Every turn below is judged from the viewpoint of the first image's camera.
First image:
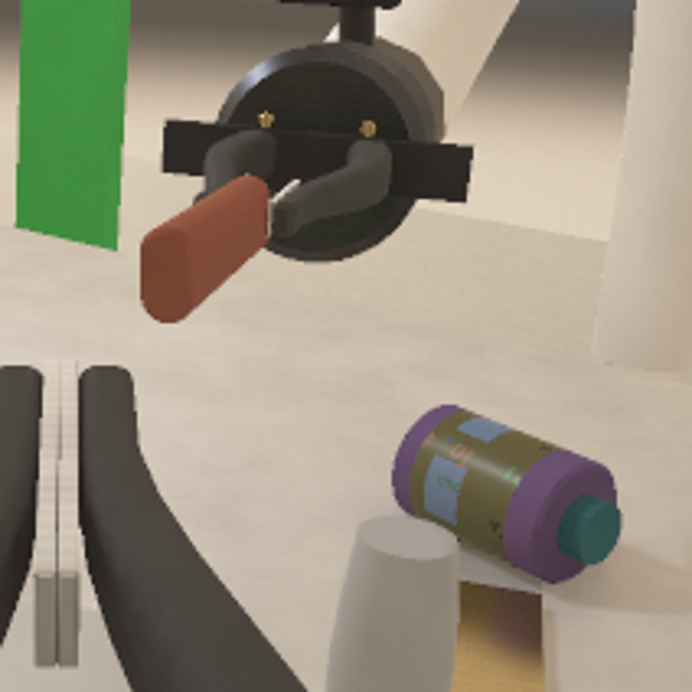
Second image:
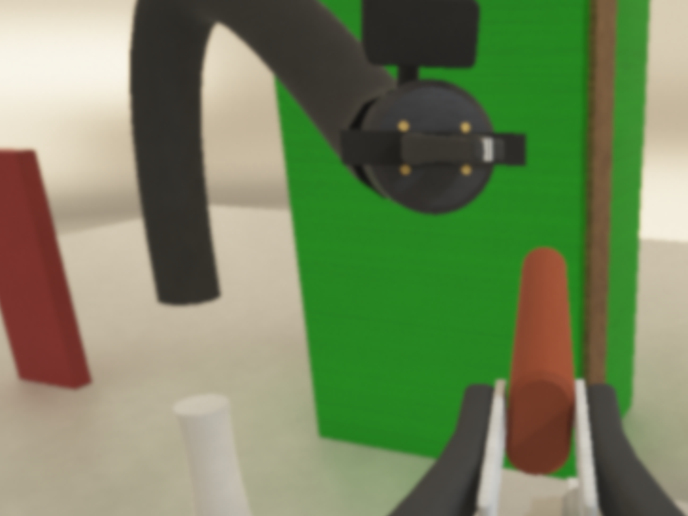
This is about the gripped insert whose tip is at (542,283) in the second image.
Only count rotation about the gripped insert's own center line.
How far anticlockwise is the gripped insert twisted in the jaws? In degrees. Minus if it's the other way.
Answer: 5
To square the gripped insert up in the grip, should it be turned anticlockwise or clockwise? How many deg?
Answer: Clockwise, 5°
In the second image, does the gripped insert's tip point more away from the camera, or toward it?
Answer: Away
